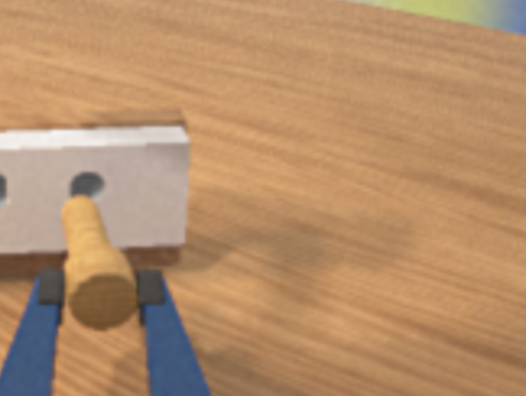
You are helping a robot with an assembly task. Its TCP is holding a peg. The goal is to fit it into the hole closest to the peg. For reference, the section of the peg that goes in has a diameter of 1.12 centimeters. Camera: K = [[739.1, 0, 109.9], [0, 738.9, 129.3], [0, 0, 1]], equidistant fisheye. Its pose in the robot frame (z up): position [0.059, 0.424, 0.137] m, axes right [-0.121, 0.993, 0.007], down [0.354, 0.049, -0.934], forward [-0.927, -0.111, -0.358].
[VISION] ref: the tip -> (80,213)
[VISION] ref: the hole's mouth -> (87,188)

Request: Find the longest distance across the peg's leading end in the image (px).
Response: 39 px

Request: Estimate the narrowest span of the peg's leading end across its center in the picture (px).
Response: 35 px

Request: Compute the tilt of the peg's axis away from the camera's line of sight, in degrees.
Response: 25 degrees

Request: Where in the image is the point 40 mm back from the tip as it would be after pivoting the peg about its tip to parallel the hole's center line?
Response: (93,289)

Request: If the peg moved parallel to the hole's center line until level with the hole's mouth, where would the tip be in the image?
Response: (76,192)

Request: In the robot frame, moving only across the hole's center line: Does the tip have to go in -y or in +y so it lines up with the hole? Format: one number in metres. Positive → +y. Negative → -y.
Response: 0.003

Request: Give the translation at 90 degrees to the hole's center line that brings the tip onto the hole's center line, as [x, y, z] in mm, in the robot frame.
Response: [-0.8, 3.4, 1.1]

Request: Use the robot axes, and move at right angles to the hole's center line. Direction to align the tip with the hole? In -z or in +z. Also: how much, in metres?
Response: +z, 0.001 m

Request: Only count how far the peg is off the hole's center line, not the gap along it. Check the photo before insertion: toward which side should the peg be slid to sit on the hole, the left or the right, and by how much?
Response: The right, 4 mm

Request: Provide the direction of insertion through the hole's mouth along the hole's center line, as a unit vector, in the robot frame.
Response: [-0.97, -0.24, 0.00]

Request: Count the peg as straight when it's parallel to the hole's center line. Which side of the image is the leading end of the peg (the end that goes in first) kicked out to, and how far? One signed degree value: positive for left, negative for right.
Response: 2°

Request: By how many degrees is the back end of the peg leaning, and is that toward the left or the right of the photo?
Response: 2°, toward the right.
